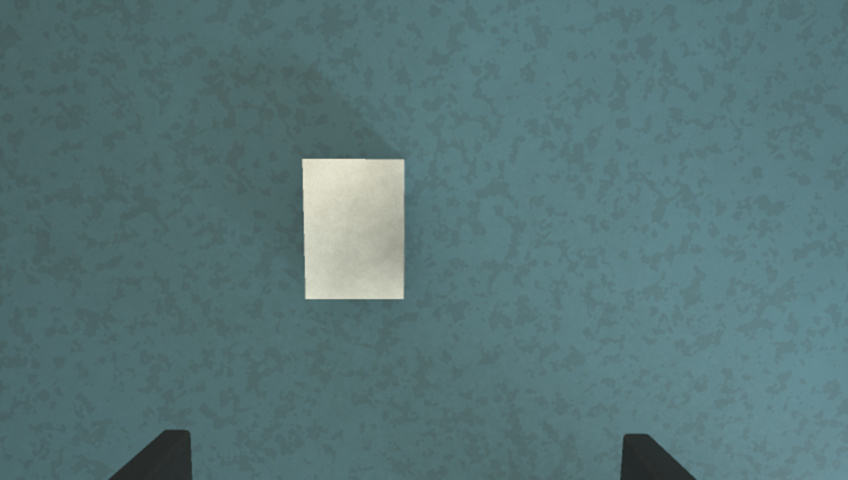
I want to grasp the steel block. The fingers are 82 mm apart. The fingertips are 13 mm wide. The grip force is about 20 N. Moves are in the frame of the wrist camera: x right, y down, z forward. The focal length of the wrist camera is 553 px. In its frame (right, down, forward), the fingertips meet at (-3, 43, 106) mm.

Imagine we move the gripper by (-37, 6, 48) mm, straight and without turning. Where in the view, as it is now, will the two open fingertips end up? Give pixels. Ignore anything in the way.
(132, 415) and (428, 418)

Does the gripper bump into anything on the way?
No.

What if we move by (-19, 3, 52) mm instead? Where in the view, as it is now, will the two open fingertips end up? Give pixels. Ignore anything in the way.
(202, 399) and (490, 402)

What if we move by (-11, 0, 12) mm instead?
(160, 440) and (548, 443)
